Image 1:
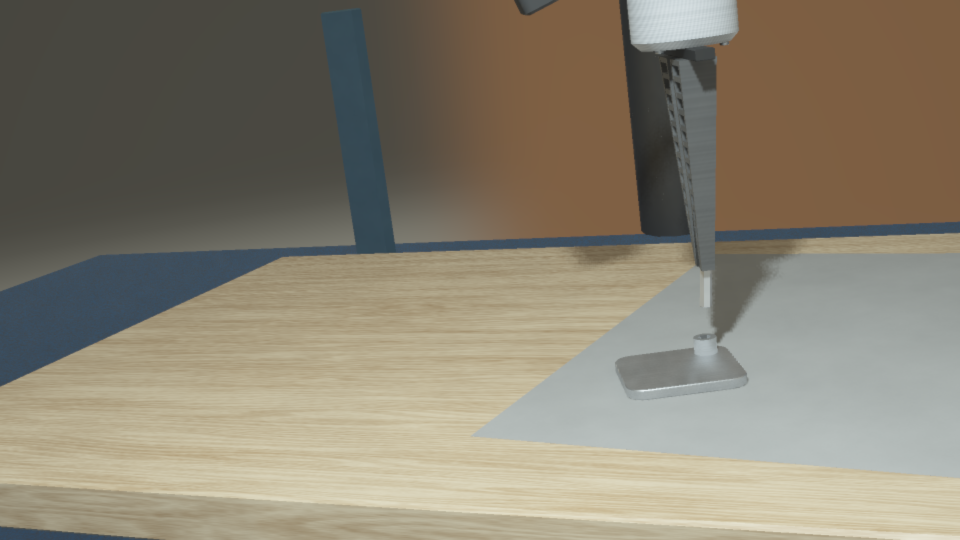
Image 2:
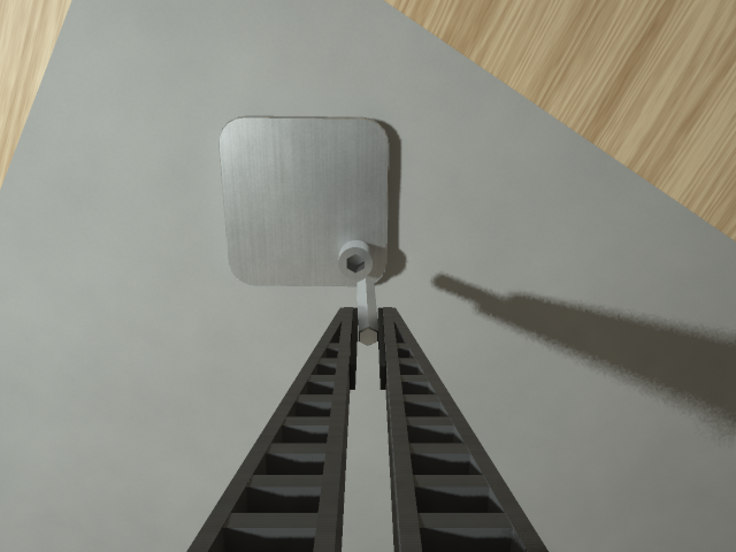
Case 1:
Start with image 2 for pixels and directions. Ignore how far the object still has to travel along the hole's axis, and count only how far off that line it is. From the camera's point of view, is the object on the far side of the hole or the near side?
The far side
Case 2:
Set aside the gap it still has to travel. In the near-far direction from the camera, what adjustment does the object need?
Move it nearer the camera.
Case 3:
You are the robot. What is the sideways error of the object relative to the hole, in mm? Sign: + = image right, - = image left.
+4.0 mm
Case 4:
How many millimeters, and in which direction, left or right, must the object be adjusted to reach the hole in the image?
4.0 mm, left
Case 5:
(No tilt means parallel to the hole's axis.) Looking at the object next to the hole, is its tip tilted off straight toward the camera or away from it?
Its tip is tilted off toward the camera.
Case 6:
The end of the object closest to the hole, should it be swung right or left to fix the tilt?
It should be swung right.
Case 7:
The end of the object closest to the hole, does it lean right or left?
It leans left.
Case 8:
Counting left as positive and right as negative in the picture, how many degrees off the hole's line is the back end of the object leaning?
-2°
